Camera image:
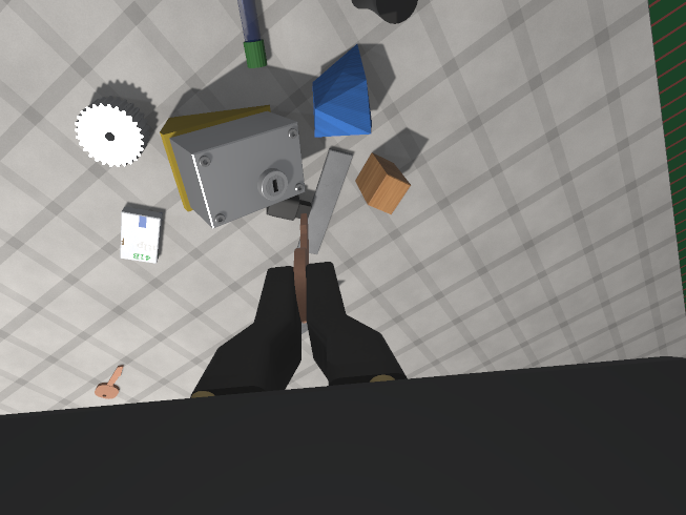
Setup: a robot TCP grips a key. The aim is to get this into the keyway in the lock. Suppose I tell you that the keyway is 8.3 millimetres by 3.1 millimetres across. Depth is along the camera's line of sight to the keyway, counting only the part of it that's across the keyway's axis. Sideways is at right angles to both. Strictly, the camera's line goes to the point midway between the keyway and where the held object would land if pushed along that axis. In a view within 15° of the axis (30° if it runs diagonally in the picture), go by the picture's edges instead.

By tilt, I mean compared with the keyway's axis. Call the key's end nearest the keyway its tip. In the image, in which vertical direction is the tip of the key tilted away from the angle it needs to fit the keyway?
Up

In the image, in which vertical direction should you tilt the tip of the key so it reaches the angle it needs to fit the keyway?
Down

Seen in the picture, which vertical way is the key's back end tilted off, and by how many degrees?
Down, 24.4°

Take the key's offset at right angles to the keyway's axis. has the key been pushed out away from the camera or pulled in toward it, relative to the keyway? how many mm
pulled in toward the camera, 35.2 mm

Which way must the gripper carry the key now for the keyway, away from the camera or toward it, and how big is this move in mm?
Away from the camera, 35.2 mm.

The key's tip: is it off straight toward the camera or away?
Away, by 25.1°.
